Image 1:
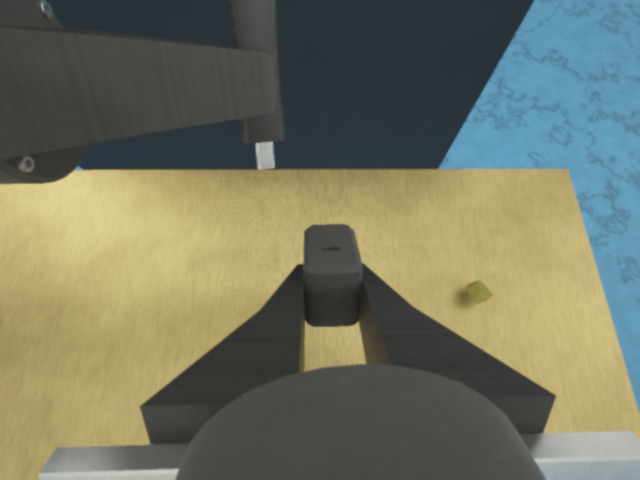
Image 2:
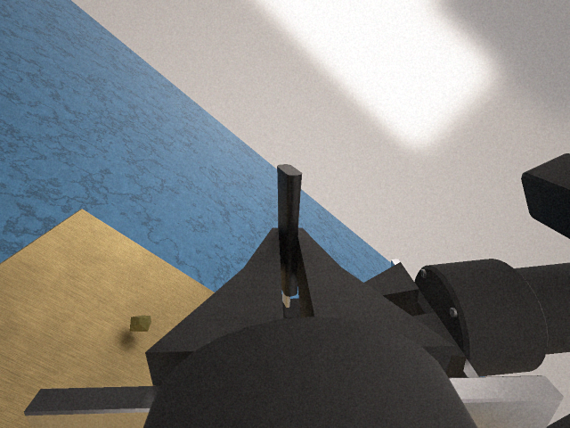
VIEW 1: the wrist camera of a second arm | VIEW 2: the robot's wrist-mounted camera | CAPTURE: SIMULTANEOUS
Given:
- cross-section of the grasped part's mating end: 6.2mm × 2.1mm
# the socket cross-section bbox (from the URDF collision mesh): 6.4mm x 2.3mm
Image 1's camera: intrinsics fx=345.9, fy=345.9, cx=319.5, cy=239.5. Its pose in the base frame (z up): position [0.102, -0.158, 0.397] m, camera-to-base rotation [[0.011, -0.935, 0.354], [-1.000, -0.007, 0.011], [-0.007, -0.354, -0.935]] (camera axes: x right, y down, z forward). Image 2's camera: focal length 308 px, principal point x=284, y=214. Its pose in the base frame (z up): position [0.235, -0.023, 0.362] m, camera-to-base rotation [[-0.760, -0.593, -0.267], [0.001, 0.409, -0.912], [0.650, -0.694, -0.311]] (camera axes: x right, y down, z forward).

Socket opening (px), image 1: x=331, y=248
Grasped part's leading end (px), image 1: x=266, y=168
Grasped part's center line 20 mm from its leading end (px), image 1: x=261, y=110
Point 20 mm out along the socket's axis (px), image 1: x=332, y=195
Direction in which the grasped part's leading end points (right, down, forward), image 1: [0.00, 0.87, 0.49]
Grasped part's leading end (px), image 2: x=286, y=303
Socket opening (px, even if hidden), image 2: x=317, y=307
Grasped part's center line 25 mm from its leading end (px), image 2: x=287, y=257
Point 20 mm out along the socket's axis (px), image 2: x=319, y=278
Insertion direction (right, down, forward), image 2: [-0.02, 0.91, 0.41]
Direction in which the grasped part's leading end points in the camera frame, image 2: [-0.02, 0.91, 0.41]
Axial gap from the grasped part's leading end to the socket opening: 23.1 mm
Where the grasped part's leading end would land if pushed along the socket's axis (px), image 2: x=285, y=340
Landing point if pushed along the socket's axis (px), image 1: x=270, y=224
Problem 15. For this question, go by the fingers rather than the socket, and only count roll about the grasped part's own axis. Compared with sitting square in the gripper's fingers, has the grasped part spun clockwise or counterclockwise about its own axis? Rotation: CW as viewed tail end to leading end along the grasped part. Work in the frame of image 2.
Counterclockwise
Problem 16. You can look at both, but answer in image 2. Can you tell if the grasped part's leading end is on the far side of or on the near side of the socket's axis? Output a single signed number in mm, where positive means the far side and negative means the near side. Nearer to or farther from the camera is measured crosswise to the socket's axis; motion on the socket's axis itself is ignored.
-25.3
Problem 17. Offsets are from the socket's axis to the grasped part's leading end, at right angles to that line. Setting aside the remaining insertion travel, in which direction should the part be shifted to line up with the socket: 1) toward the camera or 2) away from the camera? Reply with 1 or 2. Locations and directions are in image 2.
2
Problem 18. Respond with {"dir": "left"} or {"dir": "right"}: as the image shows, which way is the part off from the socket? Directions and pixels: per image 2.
{"dir": "left"}
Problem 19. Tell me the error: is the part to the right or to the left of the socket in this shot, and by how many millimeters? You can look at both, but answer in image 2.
To the left, 16.0 millimeters
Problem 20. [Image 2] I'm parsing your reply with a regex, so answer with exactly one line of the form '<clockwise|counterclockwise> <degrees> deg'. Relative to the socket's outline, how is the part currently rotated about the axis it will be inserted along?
counterclockwise 18 deg
